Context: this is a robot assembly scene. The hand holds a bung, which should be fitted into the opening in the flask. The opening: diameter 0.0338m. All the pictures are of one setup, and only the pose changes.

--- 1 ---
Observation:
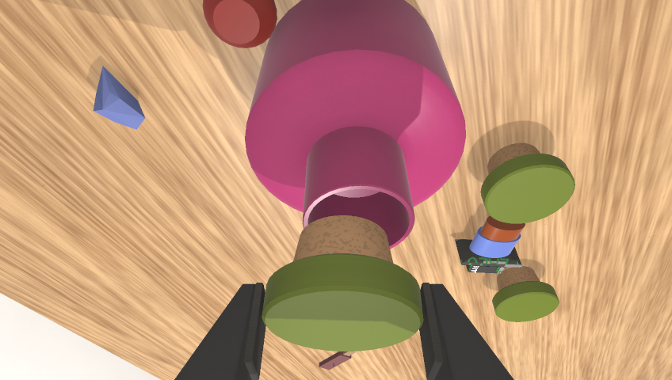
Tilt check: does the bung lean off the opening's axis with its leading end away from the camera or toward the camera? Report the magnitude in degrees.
4 deg toward
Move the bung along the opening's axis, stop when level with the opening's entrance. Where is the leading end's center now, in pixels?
(343, 235)

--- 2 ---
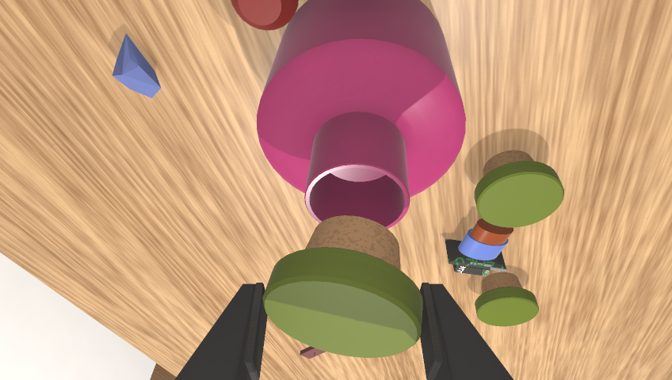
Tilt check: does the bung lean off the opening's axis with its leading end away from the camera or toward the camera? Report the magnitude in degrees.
0 deg
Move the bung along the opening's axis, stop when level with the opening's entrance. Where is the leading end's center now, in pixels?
(356, 213)

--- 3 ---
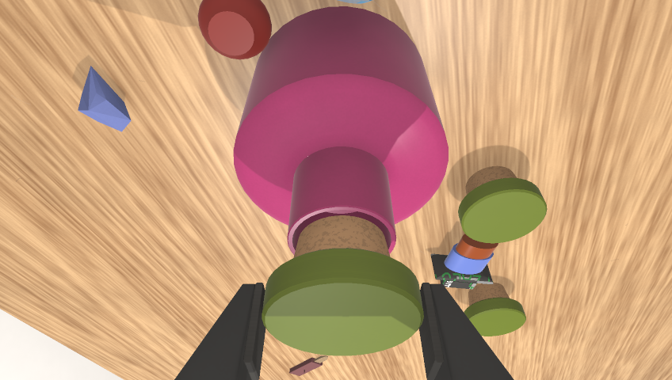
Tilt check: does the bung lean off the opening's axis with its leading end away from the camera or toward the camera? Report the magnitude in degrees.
0 deg
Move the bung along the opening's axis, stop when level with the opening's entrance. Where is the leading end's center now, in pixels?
(341, 242)

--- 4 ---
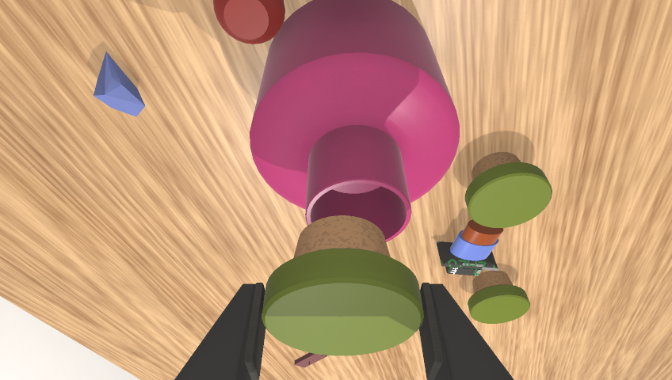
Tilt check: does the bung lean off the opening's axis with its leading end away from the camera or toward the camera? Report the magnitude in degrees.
0 deg
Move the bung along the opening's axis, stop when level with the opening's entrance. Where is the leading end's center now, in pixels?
(341, 223)

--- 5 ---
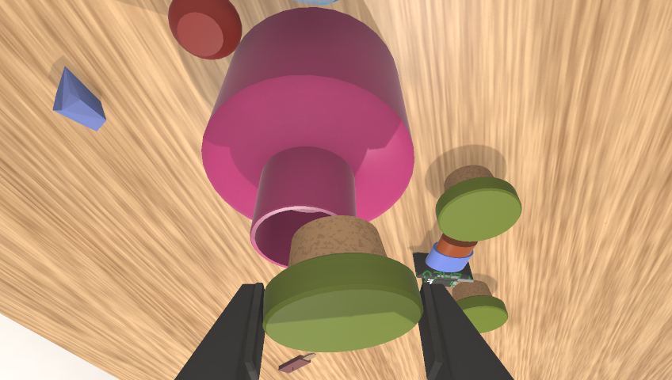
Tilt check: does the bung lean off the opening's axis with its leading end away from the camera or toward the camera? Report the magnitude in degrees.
4 deg toward
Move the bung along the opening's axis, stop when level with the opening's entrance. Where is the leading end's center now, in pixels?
(335, 236)

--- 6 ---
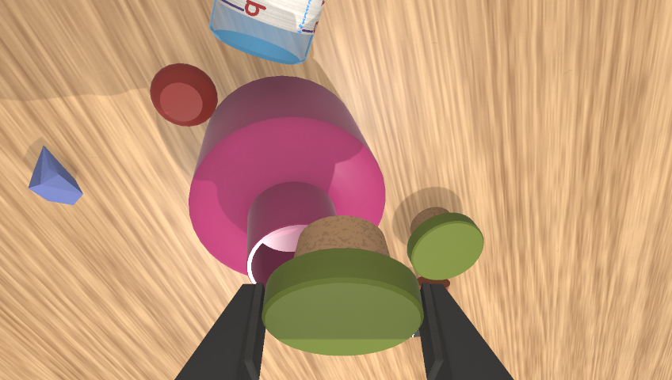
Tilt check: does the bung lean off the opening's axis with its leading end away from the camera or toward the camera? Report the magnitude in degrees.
13 deg toward
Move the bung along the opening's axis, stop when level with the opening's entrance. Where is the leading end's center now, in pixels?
(338, 233)

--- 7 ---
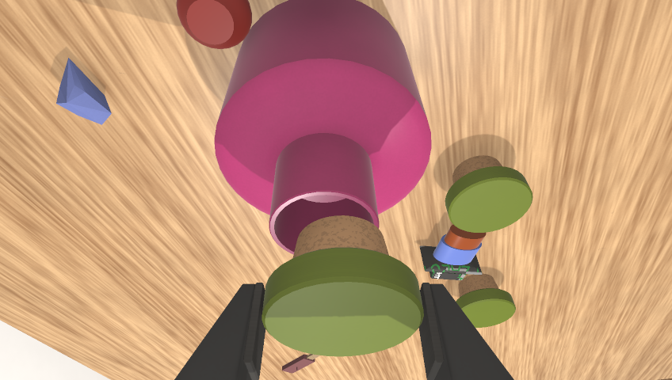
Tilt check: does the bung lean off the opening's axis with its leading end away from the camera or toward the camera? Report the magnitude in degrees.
1 deg away
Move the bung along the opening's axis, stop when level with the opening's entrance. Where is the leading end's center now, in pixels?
(340, 237)
